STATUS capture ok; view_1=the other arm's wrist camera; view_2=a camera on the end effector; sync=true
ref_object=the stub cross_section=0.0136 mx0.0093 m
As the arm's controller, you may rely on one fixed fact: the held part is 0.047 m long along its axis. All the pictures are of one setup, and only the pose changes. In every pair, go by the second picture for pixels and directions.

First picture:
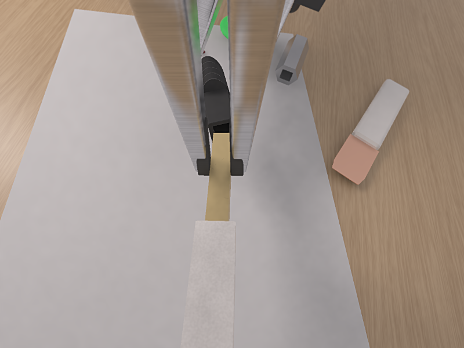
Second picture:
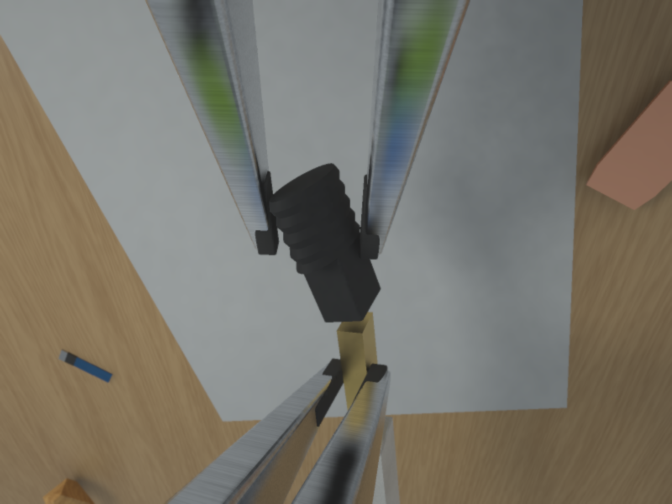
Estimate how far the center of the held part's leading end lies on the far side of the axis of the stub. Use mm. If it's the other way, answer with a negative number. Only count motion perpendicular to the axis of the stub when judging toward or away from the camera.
-0.2
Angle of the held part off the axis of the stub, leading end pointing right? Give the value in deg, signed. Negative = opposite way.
14
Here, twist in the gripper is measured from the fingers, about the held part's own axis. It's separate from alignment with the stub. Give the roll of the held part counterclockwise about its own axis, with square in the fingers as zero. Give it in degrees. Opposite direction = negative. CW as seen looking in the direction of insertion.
-23
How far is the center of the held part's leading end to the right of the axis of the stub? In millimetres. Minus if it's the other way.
0.1
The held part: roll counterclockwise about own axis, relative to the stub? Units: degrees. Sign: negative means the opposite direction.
-6
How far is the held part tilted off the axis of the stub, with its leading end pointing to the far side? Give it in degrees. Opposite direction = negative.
-1
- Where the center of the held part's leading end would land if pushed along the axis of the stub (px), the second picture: (355, 321)

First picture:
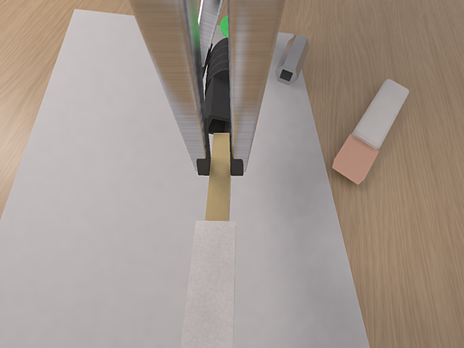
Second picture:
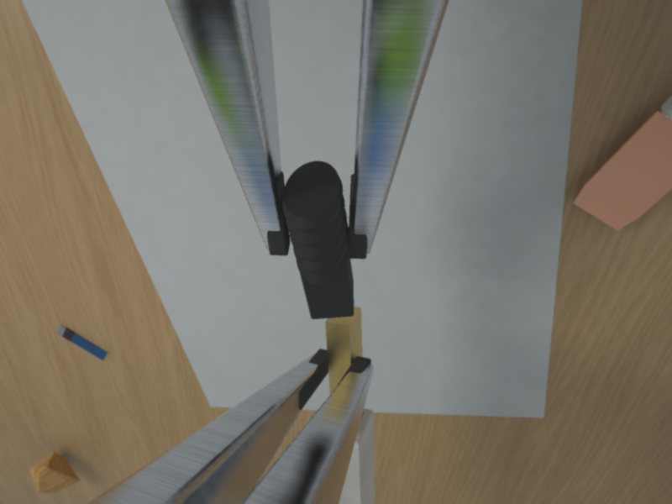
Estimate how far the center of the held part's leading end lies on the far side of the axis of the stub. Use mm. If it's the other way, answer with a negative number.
-2.0
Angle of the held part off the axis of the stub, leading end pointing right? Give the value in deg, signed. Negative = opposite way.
5
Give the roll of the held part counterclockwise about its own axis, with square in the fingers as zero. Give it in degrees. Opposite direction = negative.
2
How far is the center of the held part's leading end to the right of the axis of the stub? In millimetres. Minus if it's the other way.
-3.6
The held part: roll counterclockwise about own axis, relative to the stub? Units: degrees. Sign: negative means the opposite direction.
19
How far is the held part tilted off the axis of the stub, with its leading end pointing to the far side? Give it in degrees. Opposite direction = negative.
17
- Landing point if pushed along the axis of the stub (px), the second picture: (334, 317)
